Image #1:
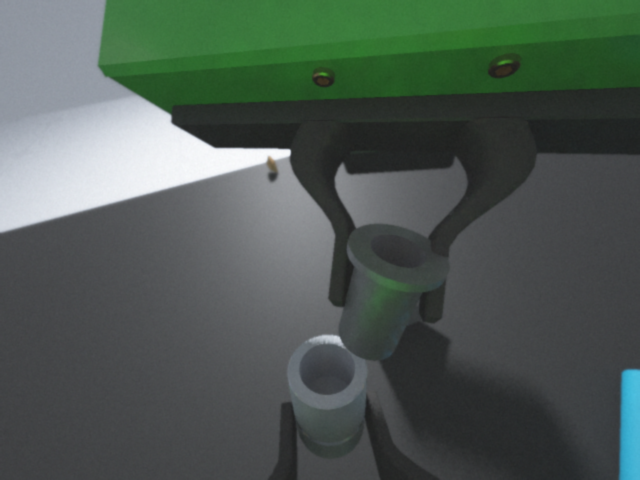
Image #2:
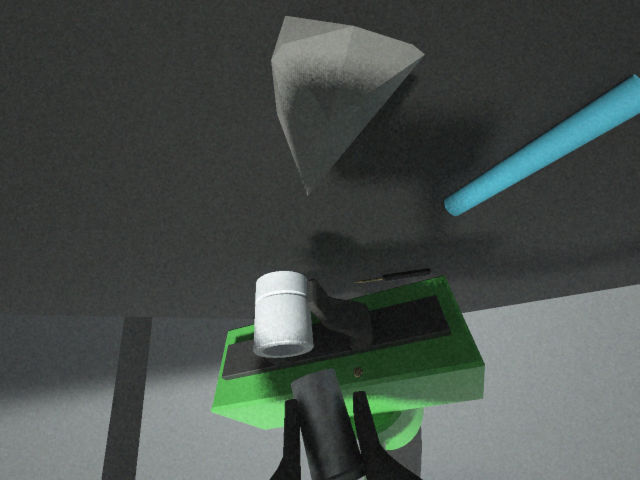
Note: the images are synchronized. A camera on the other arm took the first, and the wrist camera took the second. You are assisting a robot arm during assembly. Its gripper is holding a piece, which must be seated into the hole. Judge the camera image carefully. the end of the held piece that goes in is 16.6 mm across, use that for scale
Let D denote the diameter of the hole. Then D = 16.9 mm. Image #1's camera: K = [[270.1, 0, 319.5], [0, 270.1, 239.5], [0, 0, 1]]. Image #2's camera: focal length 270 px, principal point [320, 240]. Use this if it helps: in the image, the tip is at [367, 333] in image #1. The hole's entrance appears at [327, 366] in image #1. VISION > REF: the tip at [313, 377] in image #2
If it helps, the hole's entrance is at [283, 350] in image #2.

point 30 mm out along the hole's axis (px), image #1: [322, 291]
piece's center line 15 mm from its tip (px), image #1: [380, 296]
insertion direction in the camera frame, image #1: [0.05, 0.86, 0.51]
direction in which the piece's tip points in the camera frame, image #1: [-0.14, 0.82, 0.55]
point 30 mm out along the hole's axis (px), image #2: [286, 443]
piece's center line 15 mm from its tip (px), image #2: [325, 424]
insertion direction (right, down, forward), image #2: [-0.10, -0.81, 0.58]
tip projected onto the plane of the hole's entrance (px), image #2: [310, 344]
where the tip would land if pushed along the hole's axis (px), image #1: [365, 359]
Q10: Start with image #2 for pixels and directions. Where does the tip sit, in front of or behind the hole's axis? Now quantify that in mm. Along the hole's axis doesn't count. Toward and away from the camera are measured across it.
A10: 5.8 mm in front
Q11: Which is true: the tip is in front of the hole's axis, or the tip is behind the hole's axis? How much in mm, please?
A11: 5.8 mm in front
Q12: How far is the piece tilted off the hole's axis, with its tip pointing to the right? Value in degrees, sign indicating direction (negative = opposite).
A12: -11
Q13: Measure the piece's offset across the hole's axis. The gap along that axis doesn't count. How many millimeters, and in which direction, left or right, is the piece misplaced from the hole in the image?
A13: 10.5 mm, right
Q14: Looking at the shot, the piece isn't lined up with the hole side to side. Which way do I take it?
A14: Left
